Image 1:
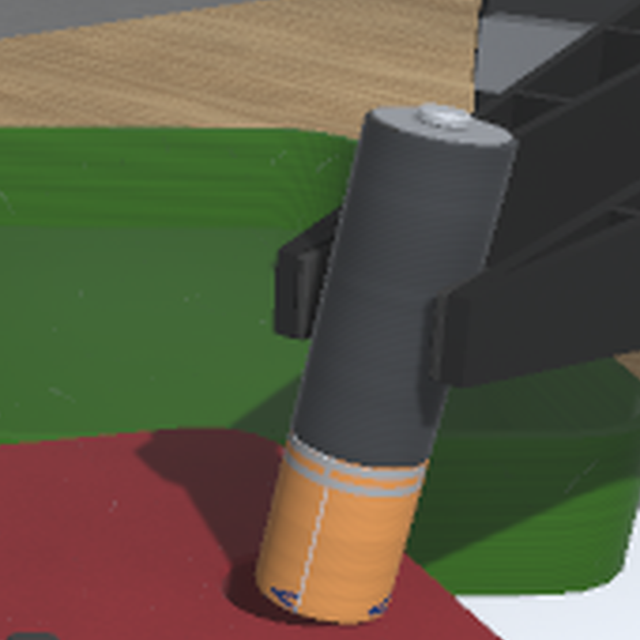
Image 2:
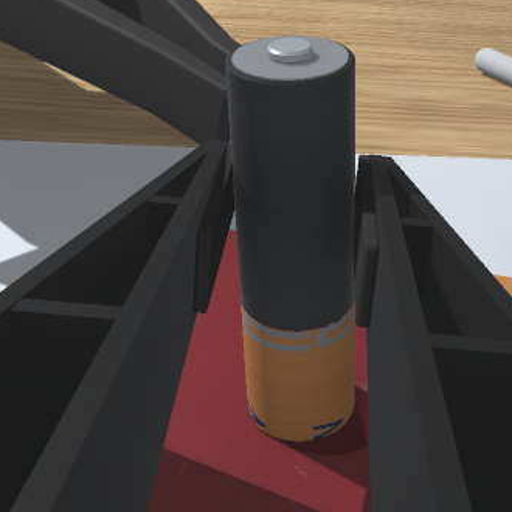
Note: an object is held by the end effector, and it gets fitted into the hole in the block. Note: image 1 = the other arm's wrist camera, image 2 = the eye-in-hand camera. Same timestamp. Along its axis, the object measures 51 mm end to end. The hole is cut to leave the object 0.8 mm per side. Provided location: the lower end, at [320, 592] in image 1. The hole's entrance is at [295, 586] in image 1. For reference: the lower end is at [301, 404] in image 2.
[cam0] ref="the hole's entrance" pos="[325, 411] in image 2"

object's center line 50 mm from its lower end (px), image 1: [442, 124]
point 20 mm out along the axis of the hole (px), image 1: [319, 416]
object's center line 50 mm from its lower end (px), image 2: [290, 55]
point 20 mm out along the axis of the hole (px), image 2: [333, 281]
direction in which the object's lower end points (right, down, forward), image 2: [0.01, 0.89, 0.45]
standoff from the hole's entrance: 0.8 mm
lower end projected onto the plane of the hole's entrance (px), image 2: [300, 409]
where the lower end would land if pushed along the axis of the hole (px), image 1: [319, 599]

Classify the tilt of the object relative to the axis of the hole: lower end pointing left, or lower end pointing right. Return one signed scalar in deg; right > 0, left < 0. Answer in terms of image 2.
3

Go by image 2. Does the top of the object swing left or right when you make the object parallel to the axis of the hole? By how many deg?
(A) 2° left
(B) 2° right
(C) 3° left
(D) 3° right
D

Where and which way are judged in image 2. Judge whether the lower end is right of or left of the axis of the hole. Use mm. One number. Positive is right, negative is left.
-3.4

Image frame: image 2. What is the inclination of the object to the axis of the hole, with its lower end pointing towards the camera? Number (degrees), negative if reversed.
-5

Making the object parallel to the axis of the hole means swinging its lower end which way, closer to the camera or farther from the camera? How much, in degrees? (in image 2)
closer, 5°
